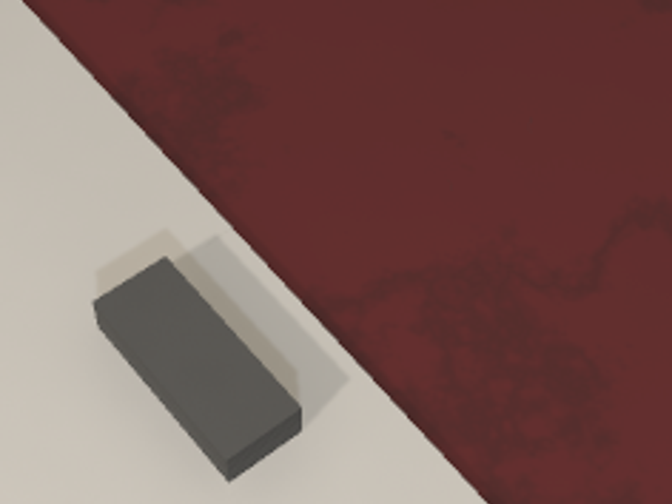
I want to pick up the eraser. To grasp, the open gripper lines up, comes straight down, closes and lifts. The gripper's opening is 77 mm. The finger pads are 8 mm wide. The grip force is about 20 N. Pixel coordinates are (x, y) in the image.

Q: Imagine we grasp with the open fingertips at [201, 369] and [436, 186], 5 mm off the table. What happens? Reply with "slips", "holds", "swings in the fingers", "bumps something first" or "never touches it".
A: bumps something first
